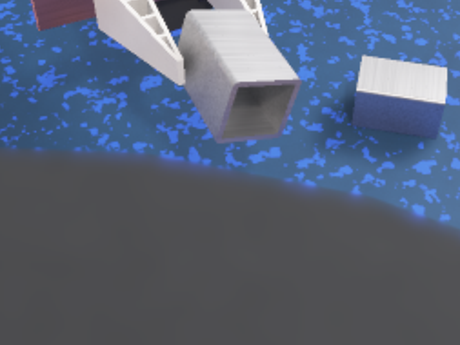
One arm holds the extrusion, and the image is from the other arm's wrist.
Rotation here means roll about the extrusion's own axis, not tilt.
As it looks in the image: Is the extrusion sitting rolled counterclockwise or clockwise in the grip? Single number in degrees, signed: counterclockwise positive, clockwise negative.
-17.2
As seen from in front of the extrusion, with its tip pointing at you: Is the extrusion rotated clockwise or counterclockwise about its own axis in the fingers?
Clockwise
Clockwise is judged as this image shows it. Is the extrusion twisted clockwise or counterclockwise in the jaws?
Clockwise
